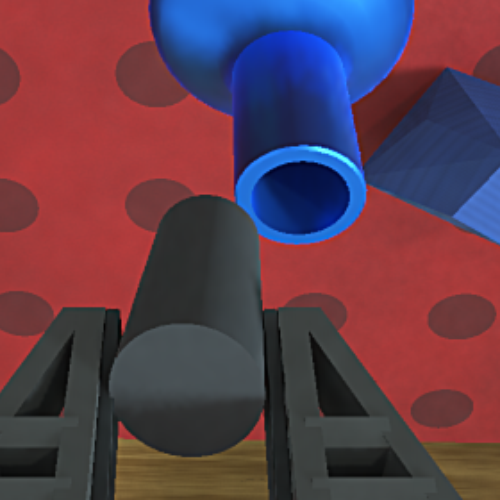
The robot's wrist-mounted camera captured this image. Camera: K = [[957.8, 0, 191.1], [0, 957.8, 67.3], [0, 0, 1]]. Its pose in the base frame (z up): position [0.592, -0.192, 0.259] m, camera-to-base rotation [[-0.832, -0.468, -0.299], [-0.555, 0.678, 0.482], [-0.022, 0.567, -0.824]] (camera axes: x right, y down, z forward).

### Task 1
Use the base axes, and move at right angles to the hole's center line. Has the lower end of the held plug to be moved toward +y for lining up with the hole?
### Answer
yes
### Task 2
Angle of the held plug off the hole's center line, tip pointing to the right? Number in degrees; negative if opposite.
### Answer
2
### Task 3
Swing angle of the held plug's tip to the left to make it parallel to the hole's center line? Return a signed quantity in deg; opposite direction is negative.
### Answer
2
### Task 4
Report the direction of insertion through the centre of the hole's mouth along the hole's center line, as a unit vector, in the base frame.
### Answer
[0.00, 0.00, -1.00]
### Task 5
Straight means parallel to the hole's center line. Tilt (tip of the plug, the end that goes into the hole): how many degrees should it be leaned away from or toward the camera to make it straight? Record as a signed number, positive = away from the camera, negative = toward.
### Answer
-17°
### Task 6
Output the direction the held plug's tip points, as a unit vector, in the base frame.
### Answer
[-0.21, 0.21, -0.95]
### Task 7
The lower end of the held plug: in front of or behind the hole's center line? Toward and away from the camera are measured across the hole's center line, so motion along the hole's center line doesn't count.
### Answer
in front
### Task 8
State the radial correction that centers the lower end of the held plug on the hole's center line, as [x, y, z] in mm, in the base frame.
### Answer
[-15.8, 1.3, 0.0]
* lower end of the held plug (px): [207, 242]
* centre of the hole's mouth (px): [300, 198]
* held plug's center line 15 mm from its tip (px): [197, 314]
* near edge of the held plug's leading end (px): [205, 194]
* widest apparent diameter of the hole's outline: 99 px
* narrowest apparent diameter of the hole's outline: 73 px
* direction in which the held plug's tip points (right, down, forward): [0.08, -0.30, 0.95]
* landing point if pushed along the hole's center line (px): [208, 140]
